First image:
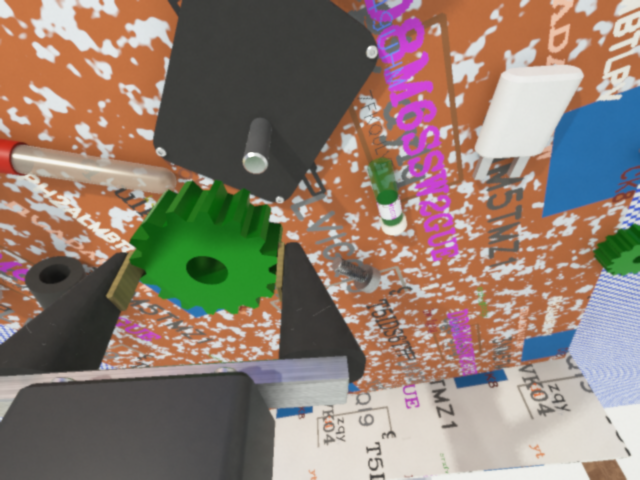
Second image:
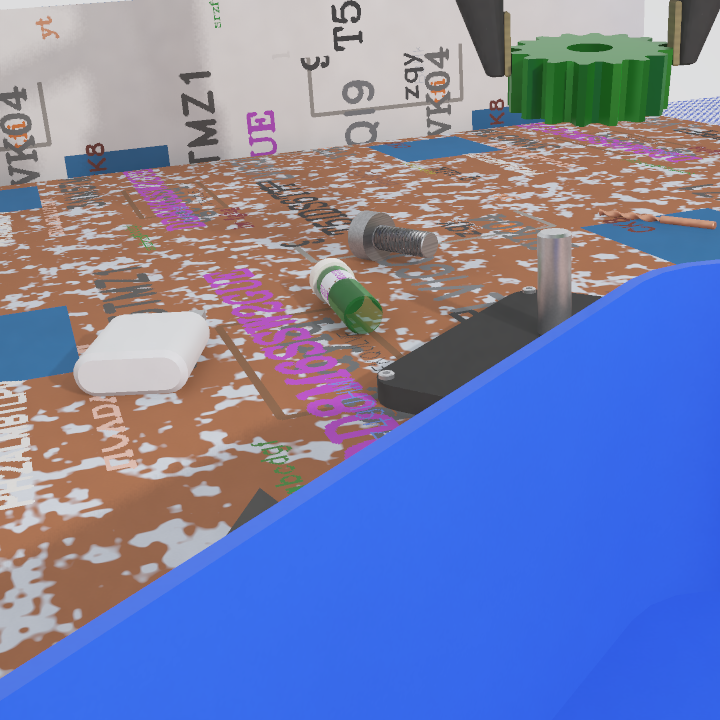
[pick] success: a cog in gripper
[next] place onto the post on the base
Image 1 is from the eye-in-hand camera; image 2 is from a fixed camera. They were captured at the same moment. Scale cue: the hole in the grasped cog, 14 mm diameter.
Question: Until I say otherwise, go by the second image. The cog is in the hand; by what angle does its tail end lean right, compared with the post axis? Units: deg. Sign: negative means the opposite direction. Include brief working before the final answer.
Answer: Leading end at [586, 106]
10 mm back along its center line: [588, 74]
If it were straight, that would be at [586, 73]
The difference has a component of 1.5 px right
At about 3.28 px/mm, that's 1.5 / 3.28 = 0.5 mm
Its tail end leans asin(0.5 / 10) = 3° that way, so its leading end points left
So: 3
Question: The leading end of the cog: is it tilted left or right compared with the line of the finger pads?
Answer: Left
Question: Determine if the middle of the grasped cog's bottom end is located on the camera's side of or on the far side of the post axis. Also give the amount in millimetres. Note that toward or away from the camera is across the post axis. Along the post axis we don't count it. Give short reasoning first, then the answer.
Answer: The second image: leading end at [586, 106], post at [554, 231]
The first image: leading end at [220, 236], post at [254, 164]
Let g be the gap along the axis, d the offset away from the second image's camera, and s the offset to the right in the second image
s ≈ 9.8 mm
In the second image it looks 39.1 mm out along the axis: 0.97 g + 0.24 d = 39.1
In the first image it looks 29.4 mm out along the axis: 0.57 g + 0.81 d + 0.16 s = 29.4
Solving: g = 38.5 mm, d = 7.3 mm
So: 7.3 mm to the far side
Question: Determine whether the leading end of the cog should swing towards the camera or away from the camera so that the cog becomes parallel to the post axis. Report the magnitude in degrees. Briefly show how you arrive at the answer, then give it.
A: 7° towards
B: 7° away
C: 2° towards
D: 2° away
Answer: If it were straight, the cog would be seen about 83° from end-on
It's seen about 76° from end-on
Its tail end leans 83 - 76 = 7° towards the camera, so its leading end points away from the camera
So: A
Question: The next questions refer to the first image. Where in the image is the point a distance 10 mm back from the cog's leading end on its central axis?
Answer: [213, 254]
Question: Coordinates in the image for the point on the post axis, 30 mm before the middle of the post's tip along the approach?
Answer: [247, 208]
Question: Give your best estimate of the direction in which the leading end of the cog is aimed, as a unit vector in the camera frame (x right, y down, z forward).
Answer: [-0.01, -0.65, 0.76]
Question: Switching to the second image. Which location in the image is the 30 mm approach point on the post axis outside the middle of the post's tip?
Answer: [554, 138]
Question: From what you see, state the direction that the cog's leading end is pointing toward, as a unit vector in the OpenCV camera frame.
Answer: [0.04, 0.89, 0.46]
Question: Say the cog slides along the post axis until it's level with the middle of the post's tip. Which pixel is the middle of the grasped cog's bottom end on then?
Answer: [584, 225]
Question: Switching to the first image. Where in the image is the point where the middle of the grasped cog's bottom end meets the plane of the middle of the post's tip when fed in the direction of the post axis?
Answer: [234, 177]
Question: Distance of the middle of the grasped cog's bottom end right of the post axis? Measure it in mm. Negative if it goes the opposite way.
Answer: -7.8
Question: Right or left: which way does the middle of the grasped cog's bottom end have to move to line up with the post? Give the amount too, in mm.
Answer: 7.8 mm right
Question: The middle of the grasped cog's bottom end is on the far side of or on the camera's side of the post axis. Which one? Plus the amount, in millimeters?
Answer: 9.6 mm to the far side
